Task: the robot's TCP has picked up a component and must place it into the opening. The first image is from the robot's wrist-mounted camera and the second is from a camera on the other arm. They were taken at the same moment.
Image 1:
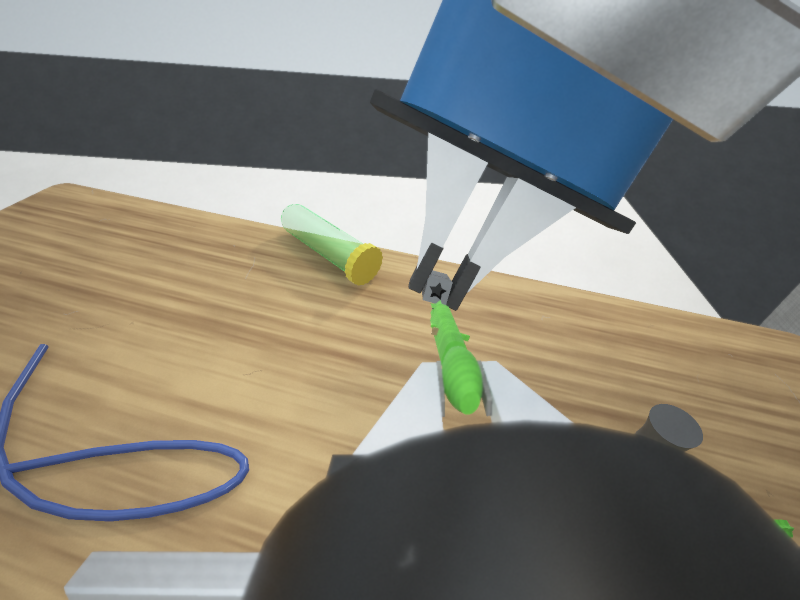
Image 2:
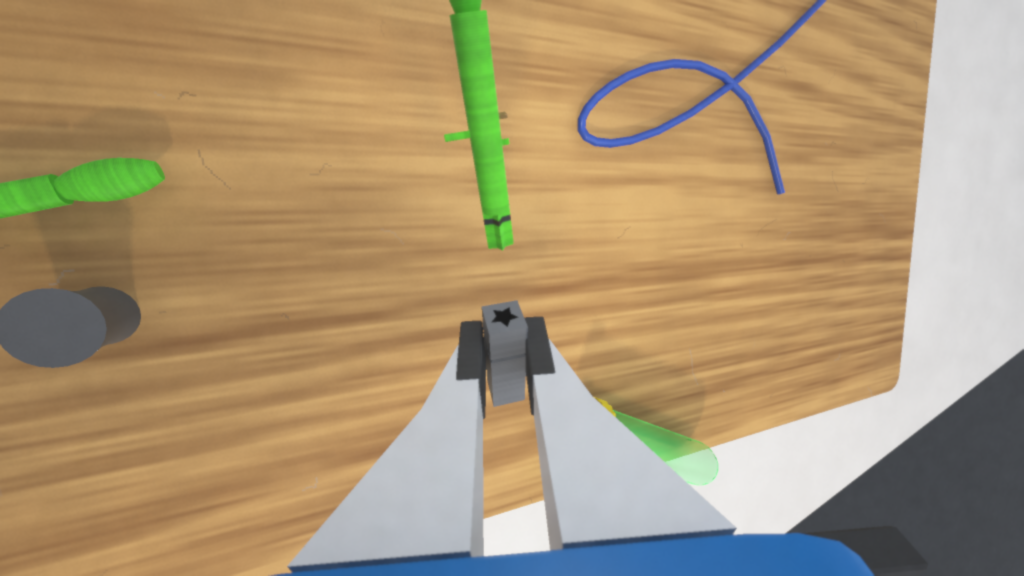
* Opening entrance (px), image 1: [437, 291]
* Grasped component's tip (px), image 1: [437, 307]
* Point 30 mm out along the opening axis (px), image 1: [441, 302]
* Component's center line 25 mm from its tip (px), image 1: [444, 329]
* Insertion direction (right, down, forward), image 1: [0.04, -0.18, 0.98]
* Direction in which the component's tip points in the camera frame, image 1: [-0.01, -0.29, 0.96]
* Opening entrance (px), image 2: [504, 316]
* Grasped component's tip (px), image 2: [500, 244]
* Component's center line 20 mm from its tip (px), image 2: [489, 166]
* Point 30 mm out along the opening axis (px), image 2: [502, 226]
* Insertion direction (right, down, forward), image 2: [0.00, 0.75, 0.66]
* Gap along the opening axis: 22.6 mm
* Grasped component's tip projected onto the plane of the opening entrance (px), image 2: [501, 308]
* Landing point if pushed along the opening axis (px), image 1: [434, 298]

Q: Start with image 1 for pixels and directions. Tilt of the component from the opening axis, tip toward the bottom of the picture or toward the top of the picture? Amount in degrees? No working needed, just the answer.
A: Up, 7°

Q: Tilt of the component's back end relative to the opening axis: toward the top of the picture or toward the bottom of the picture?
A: Down

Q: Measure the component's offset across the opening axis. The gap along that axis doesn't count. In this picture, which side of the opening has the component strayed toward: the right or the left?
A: It has strayed toward the left.

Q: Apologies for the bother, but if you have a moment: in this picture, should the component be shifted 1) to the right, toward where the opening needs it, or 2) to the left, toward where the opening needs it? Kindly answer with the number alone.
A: 1

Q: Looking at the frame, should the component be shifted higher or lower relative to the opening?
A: Higher

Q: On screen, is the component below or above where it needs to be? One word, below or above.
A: below

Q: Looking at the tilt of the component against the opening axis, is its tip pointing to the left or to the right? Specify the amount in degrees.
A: Left, 3°

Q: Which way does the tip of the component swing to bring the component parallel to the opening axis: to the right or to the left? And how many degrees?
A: Right, 3°

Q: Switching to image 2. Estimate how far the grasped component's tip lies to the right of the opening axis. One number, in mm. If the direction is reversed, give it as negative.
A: -0.6
